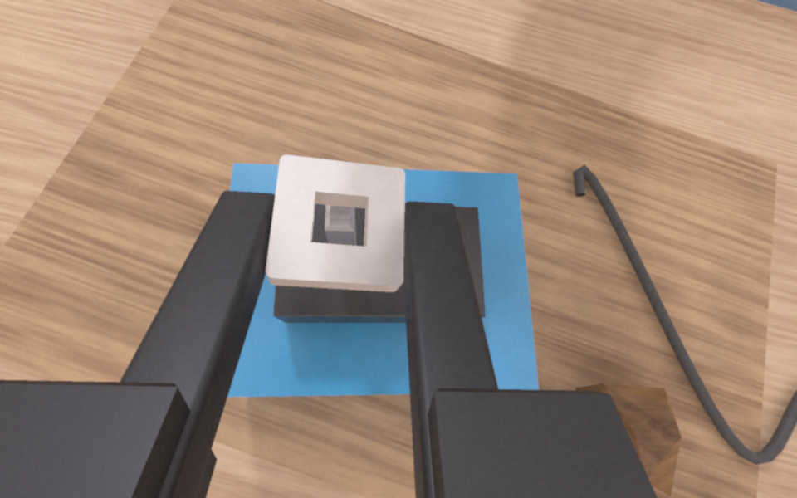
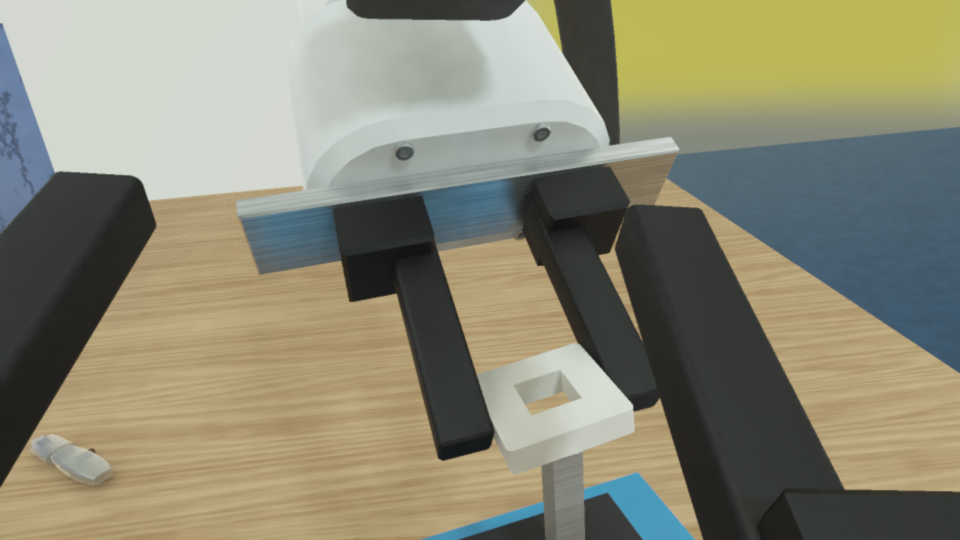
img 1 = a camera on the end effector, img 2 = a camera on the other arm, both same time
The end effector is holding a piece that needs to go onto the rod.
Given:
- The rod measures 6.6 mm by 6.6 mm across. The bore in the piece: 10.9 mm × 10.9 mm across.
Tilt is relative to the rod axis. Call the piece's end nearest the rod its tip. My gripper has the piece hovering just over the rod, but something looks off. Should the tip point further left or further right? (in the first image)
Further right.
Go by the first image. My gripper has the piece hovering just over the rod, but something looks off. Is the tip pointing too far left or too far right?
Too far left.
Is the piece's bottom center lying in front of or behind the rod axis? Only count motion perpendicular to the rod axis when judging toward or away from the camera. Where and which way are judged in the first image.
in front
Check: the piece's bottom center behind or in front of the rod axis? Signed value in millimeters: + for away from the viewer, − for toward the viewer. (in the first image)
-4.6
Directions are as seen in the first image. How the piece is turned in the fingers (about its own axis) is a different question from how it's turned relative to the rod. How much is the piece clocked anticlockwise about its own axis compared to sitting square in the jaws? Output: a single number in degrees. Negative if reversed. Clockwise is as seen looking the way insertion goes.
0
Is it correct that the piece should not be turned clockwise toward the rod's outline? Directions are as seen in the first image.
Yes
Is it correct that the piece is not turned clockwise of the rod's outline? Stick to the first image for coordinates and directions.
No
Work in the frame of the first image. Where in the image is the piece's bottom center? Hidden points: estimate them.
[339, 229]
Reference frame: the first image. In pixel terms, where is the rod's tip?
[339, 215]
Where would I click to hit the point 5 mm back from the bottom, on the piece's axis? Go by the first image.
[340, 220]
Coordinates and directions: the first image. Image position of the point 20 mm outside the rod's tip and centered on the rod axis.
[334, 175]
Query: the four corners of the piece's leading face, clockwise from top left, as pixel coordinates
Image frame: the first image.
[282, 168], [399, 181], [397, 292], [268, 285]
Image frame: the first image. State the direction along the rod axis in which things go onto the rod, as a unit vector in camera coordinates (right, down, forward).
[-0.09, 0.28, 0.96]
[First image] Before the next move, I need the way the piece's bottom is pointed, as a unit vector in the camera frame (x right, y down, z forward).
[-0.20, 0.31, 0.93]
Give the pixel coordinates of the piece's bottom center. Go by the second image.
[550, 414]
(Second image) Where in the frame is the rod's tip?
[560, 442]
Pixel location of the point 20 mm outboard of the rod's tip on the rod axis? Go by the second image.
[557, 357]
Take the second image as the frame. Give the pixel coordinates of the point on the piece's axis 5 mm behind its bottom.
[547, 395]
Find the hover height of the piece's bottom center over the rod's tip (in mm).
3.9 mm
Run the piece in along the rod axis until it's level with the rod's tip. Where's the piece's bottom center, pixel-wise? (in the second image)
[550, 429]
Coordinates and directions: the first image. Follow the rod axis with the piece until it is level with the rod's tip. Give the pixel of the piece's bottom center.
[339, 235]
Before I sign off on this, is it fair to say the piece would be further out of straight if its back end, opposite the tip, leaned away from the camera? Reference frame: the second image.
No
